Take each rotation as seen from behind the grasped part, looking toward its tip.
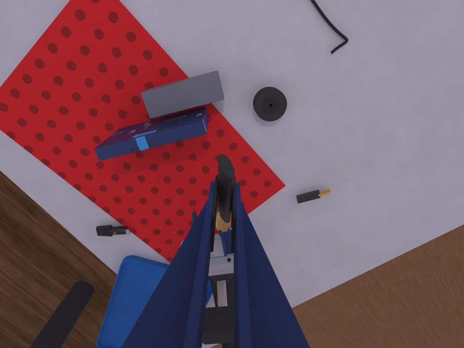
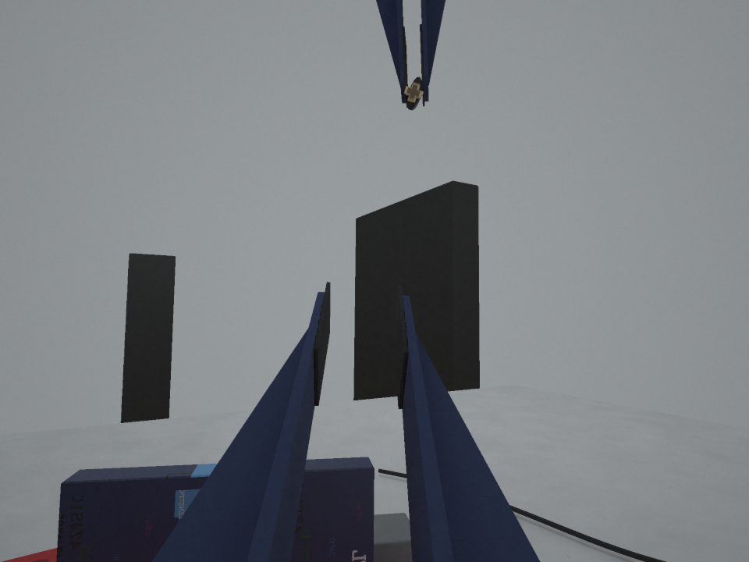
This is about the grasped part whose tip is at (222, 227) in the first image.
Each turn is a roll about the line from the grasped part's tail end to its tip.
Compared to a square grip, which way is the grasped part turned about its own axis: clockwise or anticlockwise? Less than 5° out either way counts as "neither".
anticlockwise
